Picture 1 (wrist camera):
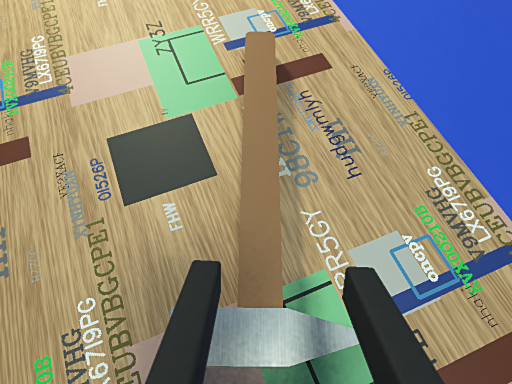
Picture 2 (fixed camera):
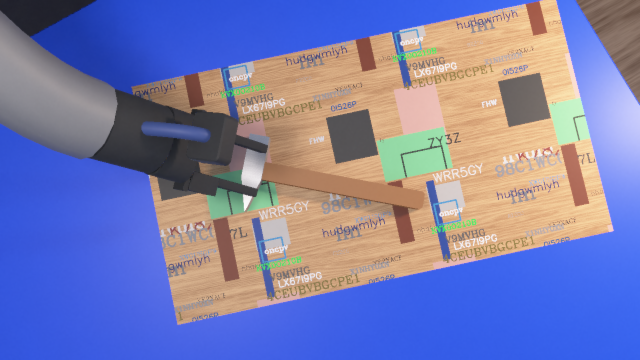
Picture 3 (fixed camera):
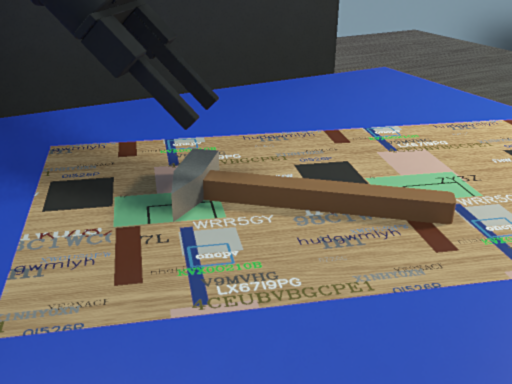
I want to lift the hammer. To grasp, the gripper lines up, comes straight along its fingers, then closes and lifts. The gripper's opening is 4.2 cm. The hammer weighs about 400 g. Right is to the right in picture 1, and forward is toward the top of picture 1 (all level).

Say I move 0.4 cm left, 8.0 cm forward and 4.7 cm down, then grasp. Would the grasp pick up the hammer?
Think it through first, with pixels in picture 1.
Open fingertips: (226, 158) and (300, 161)
Their height above the table: 2.7 cm
Way in: clear.
Between the pads: nothing. They close 0.5 cm short of it.
Answer: No.
